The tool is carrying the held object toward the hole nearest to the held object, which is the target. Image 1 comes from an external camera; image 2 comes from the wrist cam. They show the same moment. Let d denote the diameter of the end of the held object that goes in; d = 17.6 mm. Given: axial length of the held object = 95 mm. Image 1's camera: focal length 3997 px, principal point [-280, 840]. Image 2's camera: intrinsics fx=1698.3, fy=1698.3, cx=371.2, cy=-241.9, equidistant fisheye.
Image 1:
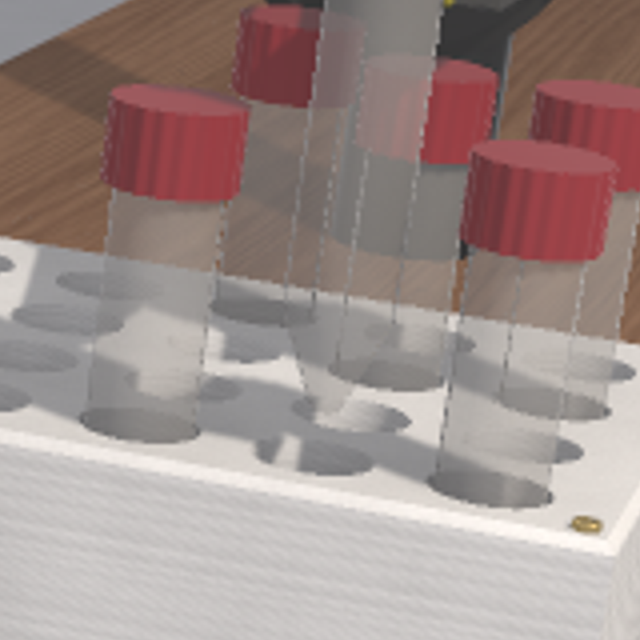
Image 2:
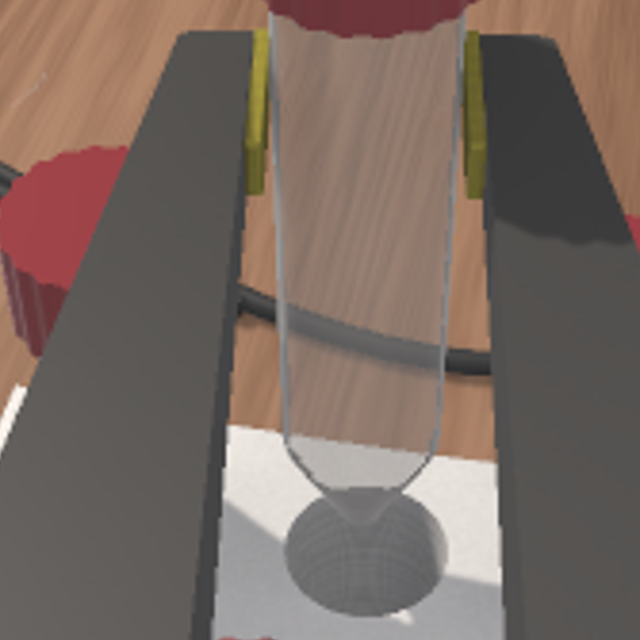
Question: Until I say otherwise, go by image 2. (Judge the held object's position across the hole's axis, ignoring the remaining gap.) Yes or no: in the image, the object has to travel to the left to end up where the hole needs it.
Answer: No
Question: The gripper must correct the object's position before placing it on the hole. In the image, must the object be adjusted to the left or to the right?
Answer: To the right
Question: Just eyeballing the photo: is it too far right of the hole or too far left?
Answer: It's too far left.
